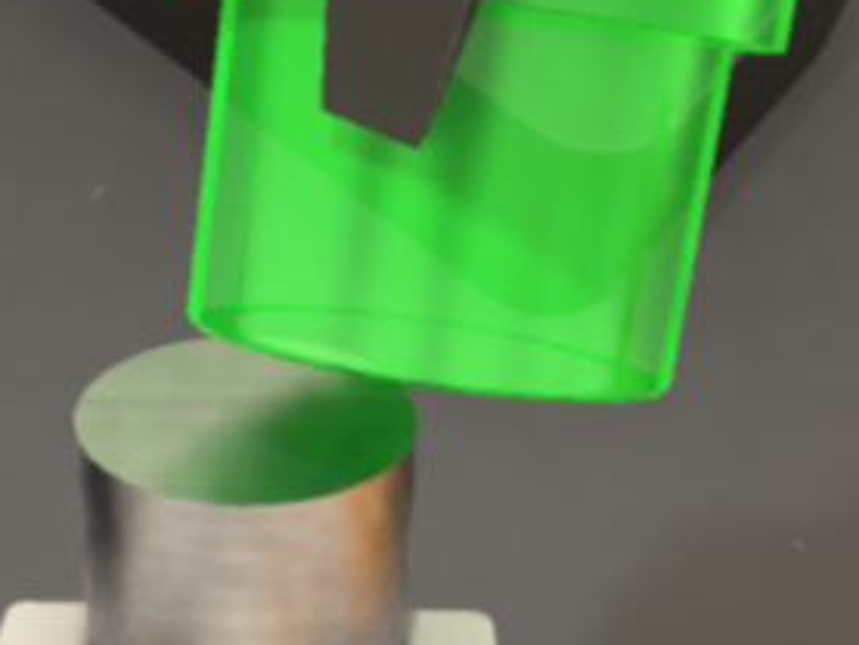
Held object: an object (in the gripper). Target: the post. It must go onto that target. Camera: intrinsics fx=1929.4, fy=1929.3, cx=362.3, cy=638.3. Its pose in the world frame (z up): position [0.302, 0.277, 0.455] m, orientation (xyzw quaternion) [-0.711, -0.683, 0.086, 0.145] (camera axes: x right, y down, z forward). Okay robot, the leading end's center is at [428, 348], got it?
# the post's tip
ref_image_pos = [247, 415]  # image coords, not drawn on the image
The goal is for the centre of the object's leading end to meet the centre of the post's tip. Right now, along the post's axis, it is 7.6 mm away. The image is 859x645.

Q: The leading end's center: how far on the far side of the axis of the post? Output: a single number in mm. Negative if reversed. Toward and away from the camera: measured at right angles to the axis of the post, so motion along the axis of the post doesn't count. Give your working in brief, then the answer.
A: Leading end at [428, 348], post at [247, 415]
Gap along the axis ≈ 7.6 mm
Pushed straight on, it lands at [422, 447]
Its miss has a component of 27.3 px to the near side
Scale that way ≈ 7.14 px/mm
Offset = 27.3 / 7.14 = 3.8 mm
Answer: -3.8

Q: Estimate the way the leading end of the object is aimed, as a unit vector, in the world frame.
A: [0.80, -0.14, -0.59]

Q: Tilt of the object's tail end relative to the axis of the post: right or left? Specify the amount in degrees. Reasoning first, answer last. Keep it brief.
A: Leading end at [428, 348]
20 mm back along its center line: [475, 39]
If it were straight, that would be at [445, 54]
The difference has a component of 35.4 px right
At about 16.0 px/mm, that's 35.4 / 16.0 = 2.2 mm
Its tail end leans asin(2.2 / 20) = 6° that way, so its leading end points left
Answer: Right, 6°

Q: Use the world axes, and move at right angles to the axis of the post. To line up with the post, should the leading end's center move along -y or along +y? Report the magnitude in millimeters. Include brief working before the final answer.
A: Move right ≈ -12.4 mm, along [0.07, 1.00, 0.05]
Move to the far side ≈ 3.8 mm, along [-0.81, 0.09, -0.57]
y: -12.4 × 1.0 + 3.8 × 0.09 = -12.1 mm
Answer: -y, 12.1 mm

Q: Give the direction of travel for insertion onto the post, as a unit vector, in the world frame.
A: [0.58, 0.00, -0.82]

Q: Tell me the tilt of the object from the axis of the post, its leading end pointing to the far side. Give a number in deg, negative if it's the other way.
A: -19

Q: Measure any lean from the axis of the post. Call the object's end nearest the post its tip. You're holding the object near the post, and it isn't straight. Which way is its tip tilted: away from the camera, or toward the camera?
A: toward
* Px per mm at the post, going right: 14.1
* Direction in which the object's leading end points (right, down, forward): [-0.14, 0.95, 0.29]
